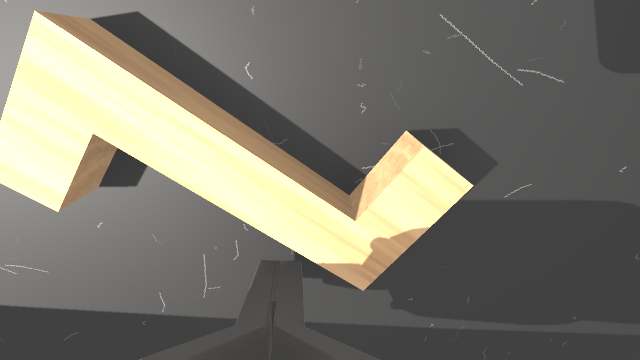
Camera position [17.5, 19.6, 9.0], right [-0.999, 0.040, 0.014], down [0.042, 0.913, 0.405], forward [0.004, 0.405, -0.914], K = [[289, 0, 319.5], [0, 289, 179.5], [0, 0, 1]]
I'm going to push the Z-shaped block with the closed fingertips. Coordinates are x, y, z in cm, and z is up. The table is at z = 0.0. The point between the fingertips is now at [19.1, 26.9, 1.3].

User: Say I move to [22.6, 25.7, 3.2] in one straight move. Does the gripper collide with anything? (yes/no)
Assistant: no

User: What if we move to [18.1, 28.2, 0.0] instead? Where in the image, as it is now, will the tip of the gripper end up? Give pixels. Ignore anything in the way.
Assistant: [310, 285]
